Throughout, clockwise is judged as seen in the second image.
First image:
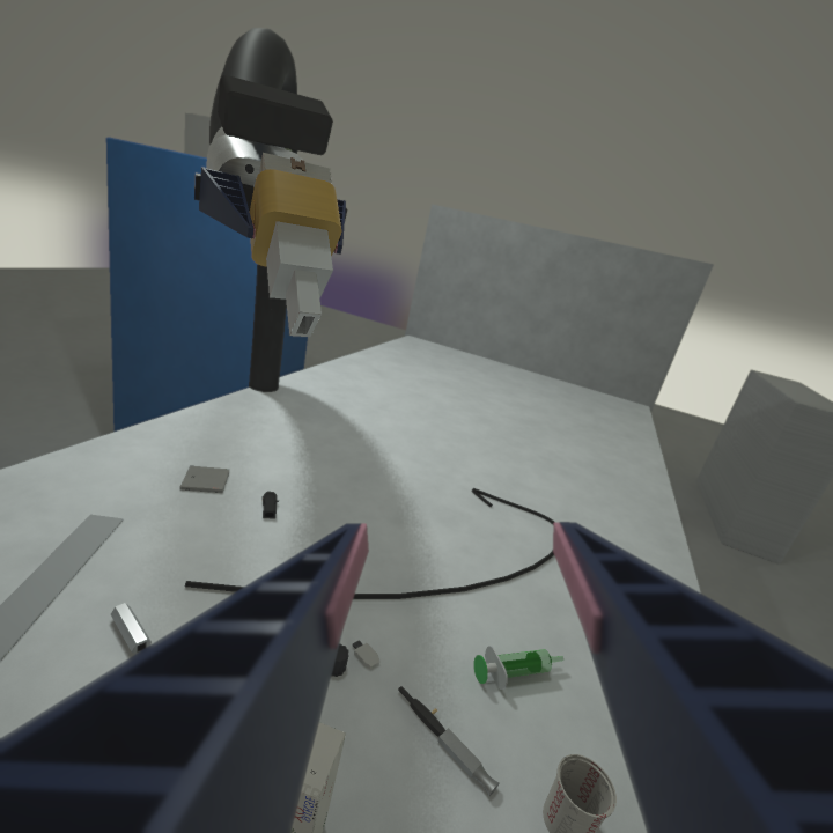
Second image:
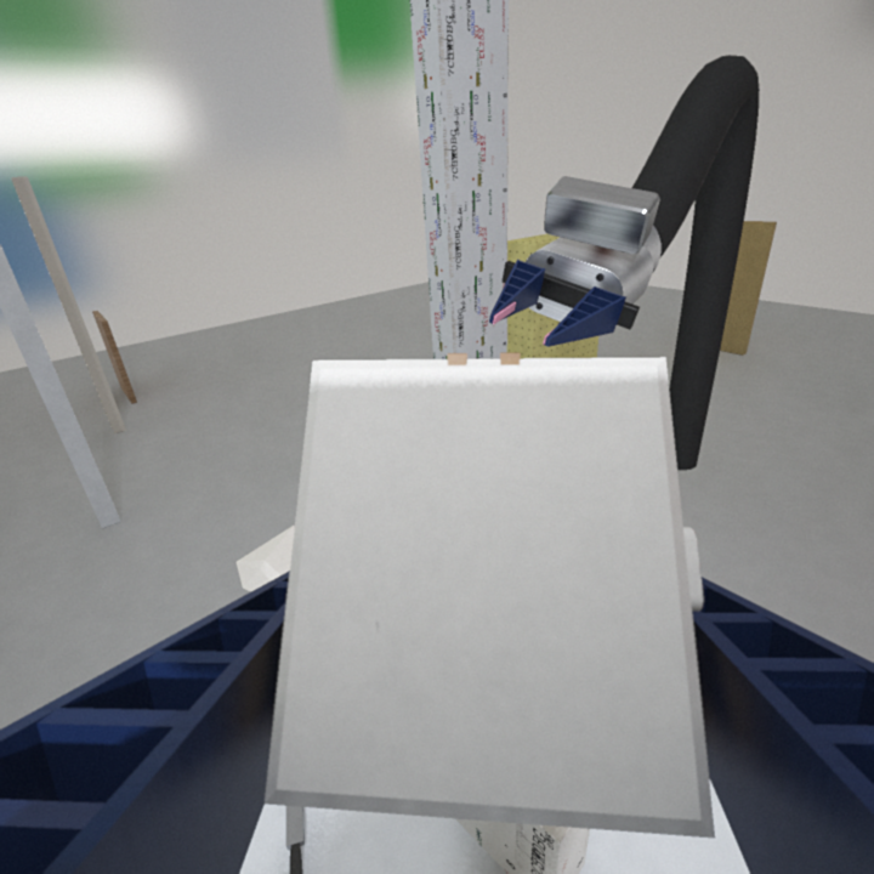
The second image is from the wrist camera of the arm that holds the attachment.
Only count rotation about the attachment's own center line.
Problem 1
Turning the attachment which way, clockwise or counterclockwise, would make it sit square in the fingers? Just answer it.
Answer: counterclockwise
